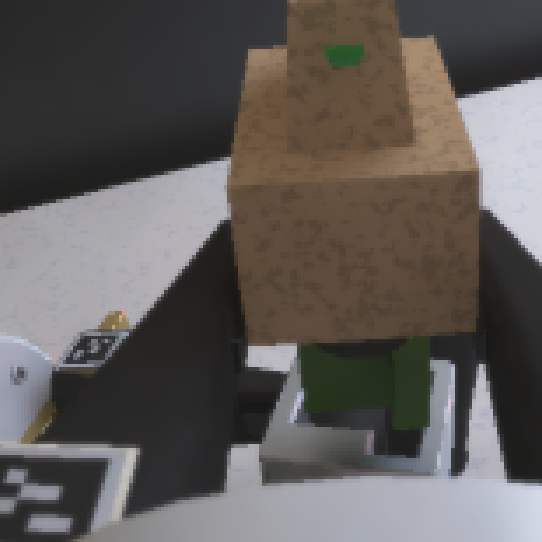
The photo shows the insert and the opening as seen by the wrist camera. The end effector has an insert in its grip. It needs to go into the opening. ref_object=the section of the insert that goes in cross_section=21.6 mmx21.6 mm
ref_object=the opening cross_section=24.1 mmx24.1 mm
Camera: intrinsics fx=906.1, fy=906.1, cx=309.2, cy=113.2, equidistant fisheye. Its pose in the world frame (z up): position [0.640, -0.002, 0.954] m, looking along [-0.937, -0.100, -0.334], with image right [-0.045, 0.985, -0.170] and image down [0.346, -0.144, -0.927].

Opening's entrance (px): [361, 406]
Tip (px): [364, 392]
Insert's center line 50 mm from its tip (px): [349, 146]
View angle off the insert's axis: 47°
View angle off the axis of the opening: 49°
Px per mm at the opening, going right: 5.3
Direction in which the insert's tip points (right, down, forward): [0.08, 0.90, 0.42]
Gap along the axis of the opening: 8 mm
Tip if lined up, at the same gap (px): [360, 373]
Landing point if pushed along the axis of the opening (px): [365, 425]
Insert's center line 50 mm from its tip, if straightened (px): [352, 141]

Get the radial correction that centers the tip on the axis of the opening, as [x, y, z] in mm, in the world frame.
[-5.6, -0.7, 0.3]

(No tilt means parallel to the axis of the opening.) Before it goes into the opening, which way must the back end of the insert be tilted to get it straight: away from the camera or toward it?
The back end must be tilted 2° away from the camera.

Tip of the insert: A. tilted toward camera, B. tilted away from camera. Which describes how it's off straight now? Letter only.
B

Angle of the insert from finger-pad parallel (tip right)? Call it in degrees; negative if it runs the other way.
1

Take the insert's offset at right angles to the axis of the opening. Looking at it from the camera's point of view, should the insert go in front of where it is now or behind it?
behind

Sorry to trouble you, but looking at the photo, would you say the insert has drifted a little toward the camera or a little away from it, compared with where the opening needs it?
toward

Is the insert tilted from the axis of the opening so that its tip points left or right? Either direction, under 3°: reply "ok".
ok

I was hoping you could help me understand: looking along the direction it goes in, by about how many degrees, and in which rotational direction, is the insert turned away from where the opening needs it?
13° counterclockwise
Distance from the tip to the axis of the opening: 6 mm
